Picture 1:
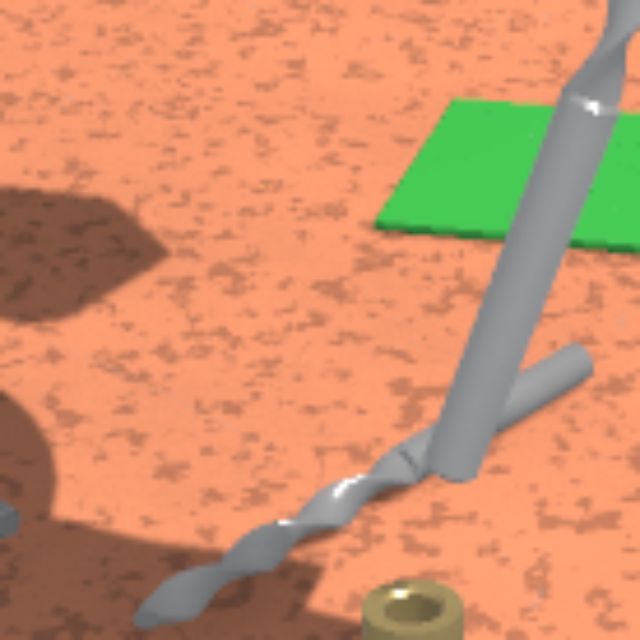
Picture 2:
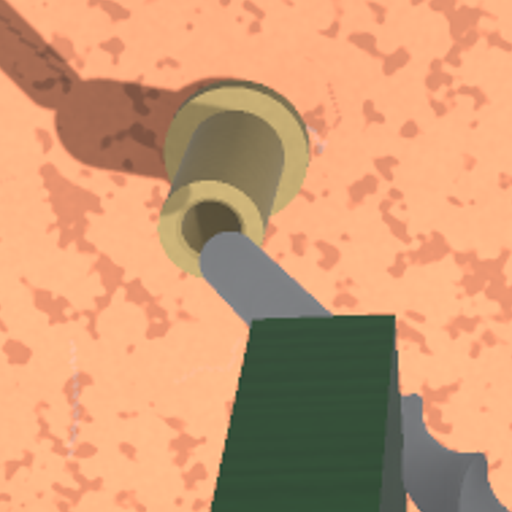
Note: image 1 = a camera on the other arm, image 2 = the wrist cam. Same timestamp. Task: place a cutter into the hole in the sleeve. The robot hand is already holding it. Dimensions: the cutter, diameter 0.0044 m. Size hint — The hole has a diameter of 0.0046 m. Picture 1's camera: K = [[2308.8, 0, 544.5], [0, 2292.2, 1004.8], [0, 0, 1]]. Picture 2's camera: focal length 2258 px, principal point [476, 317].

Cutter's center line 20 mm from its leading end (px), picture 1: [540, 231]
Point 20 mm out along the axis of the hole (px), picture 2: [175, 332]
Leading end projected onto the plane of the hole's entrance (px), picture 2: [244, 206]
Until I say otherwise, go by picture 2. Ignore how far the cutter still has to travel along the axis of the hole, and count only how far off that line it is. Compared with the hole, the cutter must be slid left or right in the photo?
Left
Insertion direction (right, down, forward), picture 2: [0.01, -0.39, 0.92]
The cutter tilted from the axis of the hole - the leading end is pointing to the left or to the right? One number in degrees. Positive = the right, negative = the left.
-15
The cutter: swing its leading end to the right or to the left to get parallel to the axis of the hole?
Right
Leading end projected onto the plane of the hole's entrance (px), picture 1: [452, 597]
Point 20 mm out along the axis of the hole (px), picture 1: [403, 374]
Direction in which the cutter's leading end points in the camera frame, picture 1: [-0.35, 0.73, 0.59]
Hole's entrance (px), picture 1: [412, 605]
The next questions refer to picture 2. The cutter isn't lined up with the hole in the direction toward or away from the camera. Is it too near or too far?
Too near
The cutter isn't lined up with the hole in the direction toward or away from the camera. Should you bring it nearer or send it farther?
Farther
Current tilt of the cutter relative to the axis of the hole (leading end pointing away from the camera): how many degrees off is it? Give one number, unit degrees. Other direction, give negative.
14
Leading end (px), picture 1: [448, 470]
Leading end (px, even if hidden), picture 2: [227, 259]
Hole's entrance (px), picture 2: [210, 230]
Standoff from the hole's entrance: 11 mm
